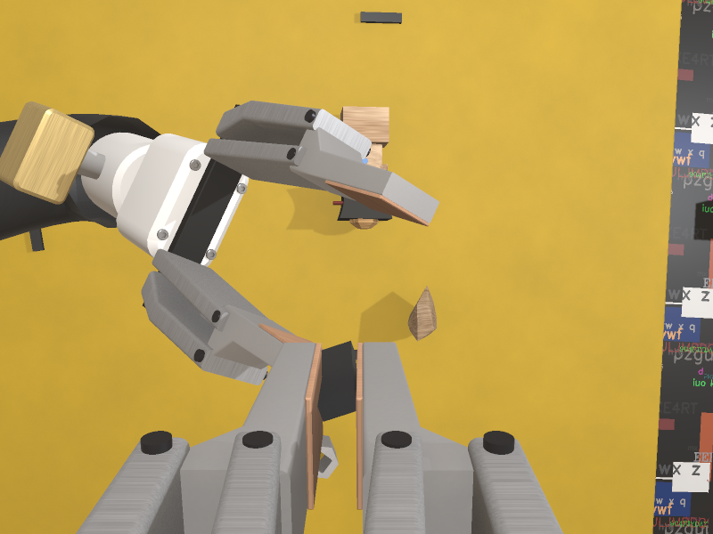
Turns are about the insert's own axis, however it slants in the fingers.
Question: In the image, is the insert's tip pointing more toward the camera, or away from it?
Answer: away
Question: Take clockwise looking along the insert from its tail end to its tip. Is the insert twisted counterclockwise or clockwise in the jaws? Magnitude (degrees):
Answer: 18 degrees counterclockwise
